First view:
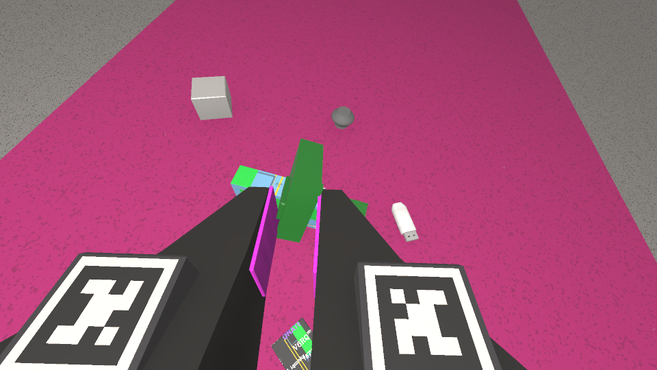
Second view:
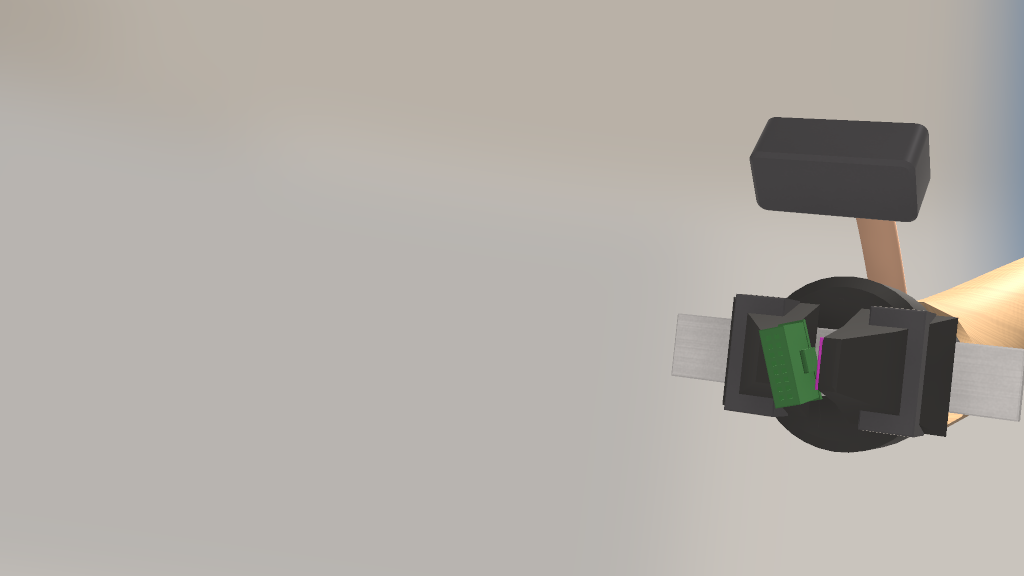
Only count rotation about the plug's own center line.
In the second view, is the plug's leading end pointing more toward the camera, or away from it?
Toward

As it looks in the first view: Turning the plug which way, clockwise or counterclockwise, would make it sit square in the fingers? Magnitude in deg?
Counterclockwise, 16.9°

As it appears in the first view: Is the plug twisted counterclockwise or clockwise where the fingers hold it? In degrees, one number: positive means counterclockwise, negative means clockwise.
-16.9

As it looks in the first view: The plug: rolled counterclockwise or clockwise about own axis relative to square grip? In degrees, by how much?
Clockwise, 16.9°

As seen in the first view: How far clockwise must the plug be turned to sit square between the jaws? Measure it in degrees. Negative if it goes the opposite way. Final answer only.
-16.9
